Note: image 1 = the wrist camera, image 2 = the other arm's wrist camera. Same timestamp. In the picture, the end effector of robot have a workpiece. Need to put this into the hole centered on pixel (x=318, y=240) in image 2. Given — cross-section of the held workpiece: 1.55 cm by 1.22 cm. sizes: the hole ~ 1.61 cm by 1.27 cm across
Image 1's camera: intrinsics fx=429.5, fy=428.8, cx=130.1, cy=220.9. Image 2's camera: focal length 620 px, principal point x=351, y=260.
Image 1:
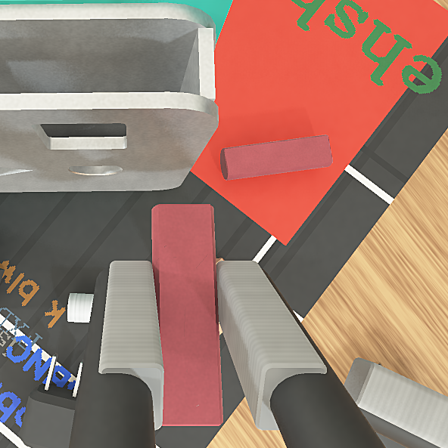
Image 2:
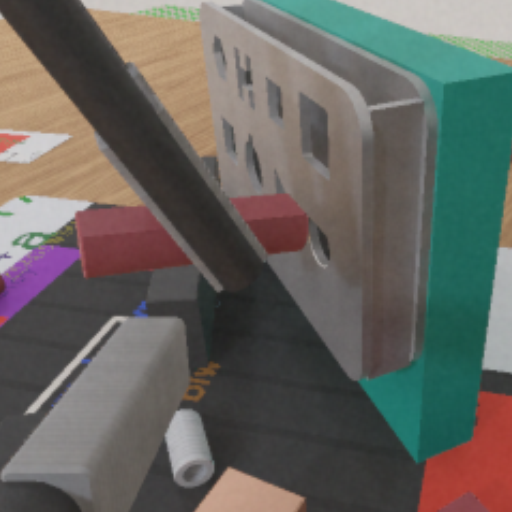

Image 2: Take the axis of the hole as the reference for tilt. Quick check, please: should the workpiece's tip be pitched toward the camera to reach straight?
Yes
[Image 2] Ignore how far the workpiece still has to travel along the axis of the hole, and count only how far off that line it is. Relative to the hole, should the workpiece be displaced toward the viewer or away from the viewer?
Away from the viewer
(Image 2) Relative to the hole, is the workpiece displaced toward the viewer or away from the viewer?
Toward the viewer
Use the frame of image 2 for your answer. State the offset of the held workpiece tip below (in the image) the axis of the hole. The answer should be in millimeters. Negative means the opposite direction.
-7.0
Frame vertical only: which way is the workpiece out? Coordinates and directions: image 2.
Toward the top
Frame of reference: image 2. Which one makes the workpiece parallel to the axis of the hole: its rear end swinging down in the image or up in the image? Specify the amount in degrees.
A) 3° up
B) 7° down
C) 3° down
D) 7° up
B
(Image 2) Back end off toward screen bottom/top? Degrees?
Toward screen top, 7°
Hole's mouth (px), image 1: x=95, y=169
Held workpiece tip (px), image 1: x=182, y=208
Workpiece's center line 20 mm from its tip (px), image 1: x=184, y=288
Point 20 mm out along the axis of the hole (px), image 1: x=95, y=234
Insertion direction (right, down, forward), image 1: [-0.01, -1.00, 0.10]
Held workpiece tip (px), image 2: x=297, y=219
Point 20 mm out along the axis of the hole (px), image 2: x=255, y=256
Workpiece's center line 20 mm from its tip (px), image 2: x=217, y=227
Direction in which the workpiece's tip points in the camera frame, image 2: [0.90, -0.13, 0.43]
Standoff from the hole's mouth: 15.2 mm
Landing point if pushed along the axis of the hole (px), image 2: x=352, y=206
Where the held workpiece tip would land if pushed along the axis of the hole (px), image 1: x=180, y=149
